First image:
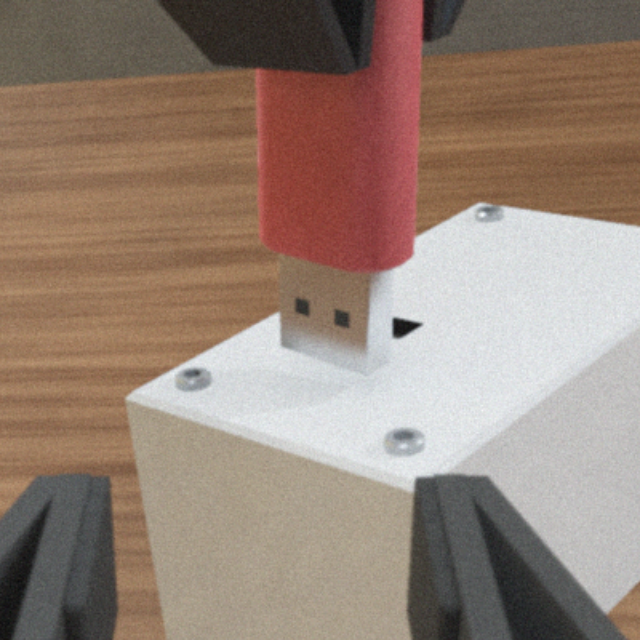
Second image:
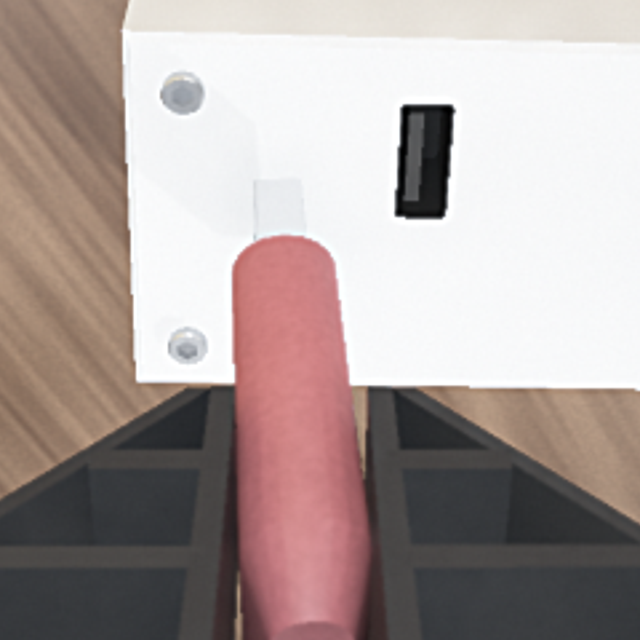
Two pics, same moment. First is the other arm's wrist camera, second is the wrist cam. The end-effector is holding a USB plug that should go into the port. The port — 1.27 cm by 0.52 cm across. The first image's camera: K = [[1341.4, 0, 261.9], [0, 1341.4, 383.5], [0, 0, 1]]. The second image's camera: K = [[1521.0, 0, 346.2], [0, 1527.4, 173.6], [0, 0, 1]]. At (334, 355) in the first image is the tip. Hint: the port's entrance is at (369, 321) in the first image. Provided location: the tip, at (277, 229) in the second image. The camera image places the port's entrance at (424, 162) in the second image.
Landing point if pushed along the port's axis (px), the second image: (277, 214)
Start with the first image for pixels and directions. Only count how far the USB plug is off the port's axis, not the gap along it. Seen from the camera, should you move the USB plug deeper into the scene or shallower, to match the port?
Deeper
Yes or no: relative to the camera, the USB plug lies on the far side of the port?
No
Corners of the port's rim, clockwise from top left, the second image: (400, 102), (456, 103), (446, 219), (393, 218)
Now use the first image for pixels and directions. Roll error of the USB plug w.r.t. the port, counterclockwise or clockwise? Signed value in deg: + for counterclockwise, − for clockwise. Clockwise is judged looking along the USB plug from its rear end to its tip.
+1.0
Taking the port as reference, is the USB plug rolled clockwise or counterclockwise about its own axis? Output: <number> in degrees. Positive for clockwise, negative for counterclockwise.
-1.0
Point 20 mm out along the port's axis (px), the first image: (355, 157)
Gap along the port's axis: 3 mm
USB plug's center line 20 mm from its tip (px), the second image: (288, 370)
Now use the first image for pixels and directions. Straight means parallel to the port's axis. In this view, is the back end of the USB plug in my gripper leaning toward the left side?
No
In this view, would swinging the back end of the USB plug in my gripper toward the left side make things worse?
No
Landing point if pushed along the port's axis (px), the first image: (336, 377)
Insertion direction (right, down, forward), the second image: [-0.02, -0.51, 0.86]
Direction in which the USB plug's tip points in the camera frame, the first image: [0.02, 0.90, 0.43]
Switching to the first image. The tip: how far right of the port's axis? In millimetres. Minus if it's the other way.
-4
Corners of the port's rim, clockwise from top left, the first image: (314, 319), (341, 304), (426, 323), (399, 340)
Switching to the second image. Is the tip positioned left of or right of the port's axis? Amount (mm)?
14 mm left
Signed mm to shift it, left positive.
-14 mm
